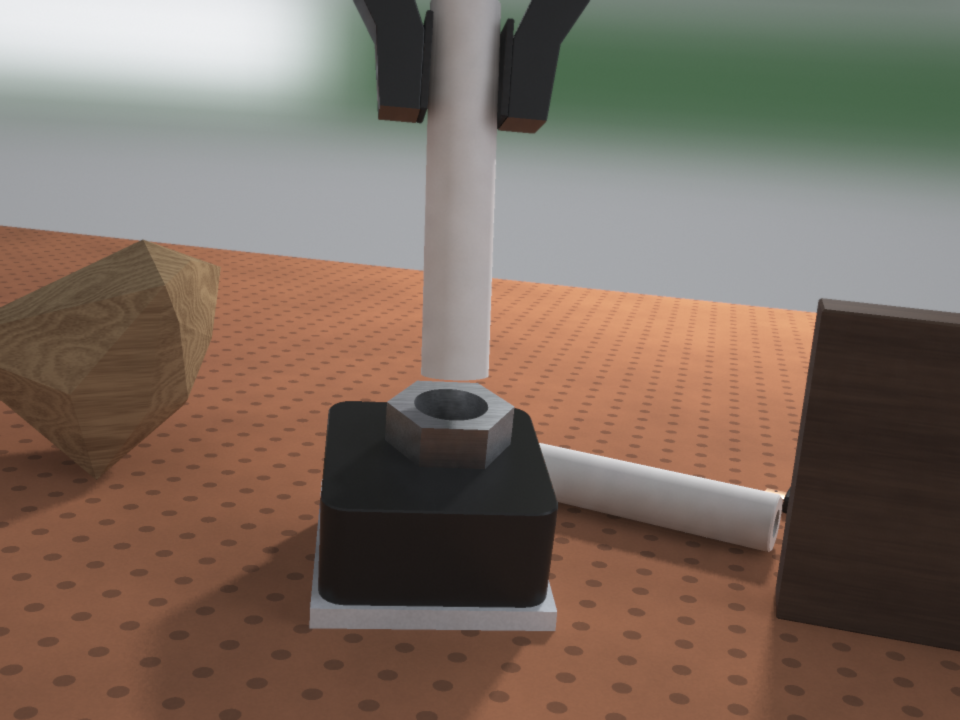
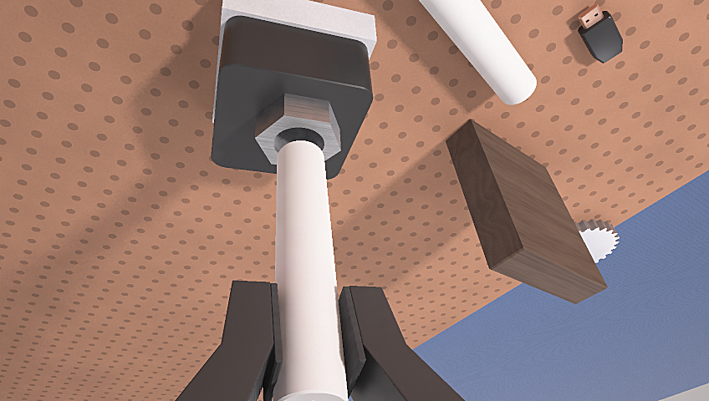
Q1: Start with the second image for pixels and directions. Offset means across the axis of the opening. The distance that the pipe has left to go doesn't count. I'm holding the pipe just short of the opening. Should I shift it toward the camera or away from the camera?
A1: I should shift it away from the camera.

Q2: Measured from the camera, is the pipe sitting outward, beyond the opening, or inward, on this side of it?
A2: Inward

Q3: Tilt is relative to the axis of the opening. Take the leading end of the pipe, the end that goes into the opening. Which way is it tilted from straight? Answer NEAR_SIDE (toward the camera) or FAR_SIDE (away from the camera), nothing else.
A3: FAR_SIDE
